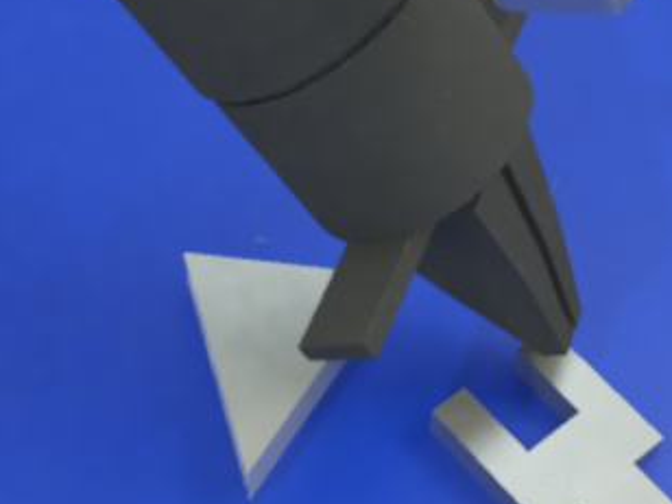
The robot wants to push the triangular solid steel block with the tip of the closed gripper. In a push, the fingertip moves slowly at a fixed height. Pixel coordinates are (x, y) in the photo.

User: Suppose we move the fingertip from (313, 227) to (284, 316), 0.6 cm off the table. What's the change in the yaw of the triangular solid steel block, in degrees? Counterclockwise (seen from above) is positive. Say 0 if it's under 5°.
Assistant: 0
